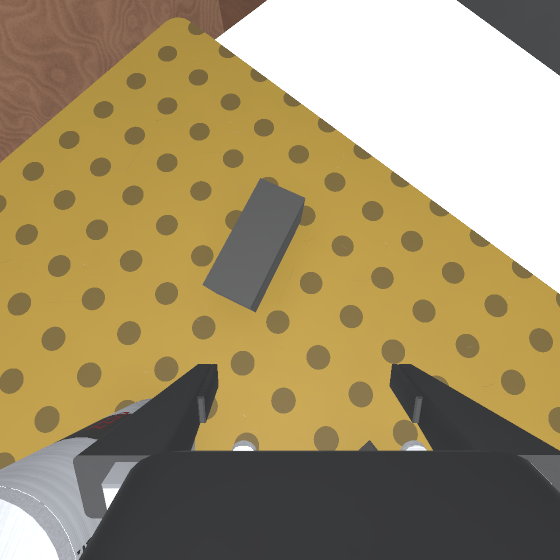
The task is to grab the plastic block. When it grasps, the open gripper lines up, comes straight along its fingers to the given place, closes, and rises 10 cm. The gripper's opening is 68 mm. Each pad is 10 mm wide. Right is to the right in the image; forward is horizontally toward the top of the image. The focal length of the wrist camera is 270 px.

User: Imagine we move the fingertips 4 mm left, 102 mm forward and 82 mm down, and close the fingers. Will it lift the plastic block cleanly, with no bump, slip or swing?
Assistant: No
